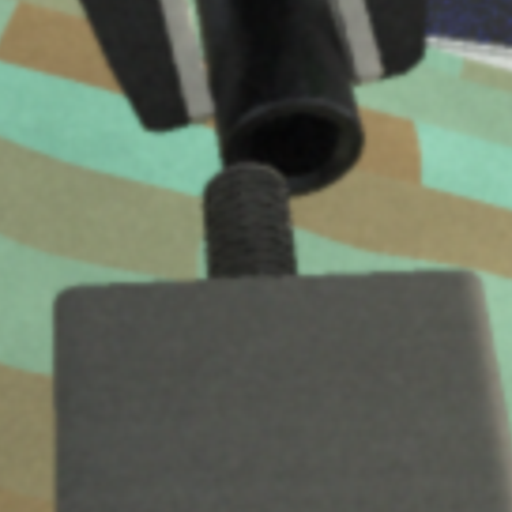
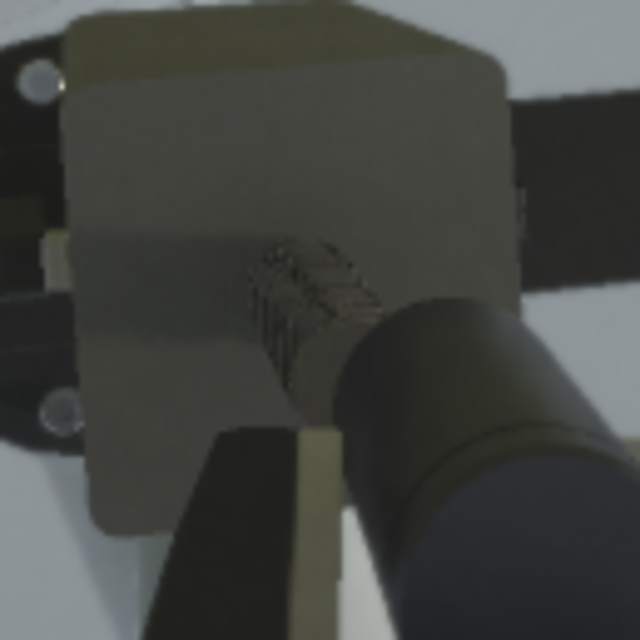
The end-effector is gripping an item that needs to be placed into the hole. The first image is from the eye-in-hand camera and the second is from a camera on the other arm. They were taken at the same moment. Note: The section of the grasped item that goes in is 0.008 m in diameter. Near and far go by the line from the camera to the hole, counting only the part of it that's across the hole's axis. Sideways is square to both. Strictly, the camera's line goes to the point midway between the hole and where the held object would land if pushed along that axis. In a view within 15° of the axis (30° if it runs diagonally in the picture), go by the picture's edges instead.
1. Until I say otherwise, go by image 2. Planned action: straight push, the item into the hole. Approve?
No. Tilt the item's back end 3.0° to the right, pivoting on its tip. Shift the item 4.1 mm to the right and 2.8 mm further from the camera. Then slide it straight in.
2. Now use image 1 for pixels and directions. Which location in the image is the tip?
(244, 190)
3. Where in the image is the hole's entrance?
(292, 152)
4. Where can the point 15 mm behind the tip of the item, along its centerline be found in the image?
(256, 326)
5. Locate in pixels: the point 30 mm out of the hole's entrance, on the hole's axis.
(350, 434)
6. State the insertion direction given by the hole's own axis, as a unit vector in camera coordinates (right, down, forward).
[-0.07, -0.75, 0.66]
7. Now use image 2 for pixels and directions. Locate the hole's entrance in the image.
(448, 412)
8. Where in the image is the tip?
(356, 384)
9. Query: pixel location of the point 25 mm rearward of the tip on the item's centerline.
(295, 280)
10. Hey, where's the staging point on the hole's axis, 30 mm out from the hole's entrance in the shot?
(379, 283)
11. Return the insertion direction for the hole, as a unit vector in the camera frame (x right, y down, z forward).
[0.11, 0.02, -0.99]
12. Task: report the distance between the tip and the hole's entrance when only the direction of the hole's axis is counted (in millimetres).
3.1
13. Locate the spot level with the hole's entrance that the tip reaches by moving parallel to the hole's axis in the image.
(362, 401)
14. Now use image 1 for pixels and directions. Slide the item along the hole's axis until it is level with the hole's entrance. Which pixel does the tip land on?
(240, 165)
